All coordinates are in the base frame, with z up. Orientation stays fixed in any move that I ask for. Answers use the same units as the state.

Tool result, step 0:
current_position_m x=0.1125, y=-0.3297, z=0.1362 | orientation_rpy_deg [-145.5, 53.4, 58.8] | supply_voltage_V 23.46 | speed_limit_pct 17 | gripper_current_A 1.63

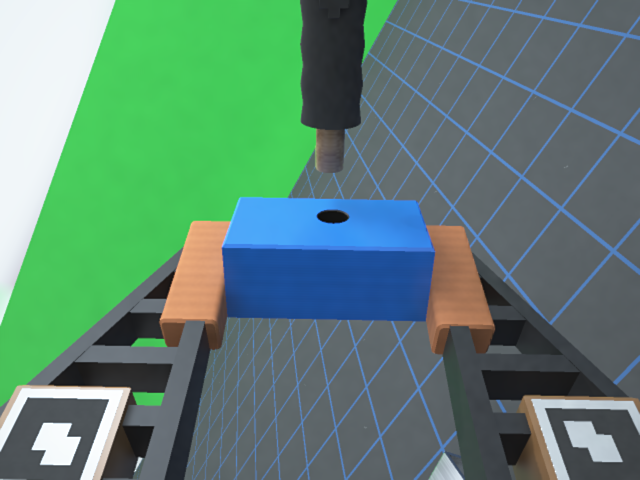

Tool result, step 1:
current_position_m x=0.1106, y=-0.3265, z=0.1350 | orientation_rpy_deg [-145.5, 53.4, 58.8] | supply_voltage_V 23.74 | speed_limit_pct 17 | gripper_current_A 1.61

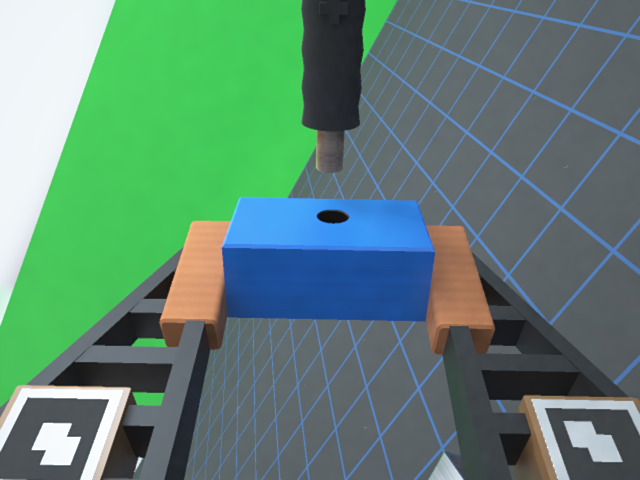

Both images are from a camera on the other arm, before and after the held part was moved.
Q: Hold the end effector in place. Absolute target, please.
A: x=0.1106, y=-0.3265, z=0.1350
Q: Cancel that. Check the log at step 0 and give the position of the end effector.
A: x=0.1125, y=-0.3297, z=0.1362
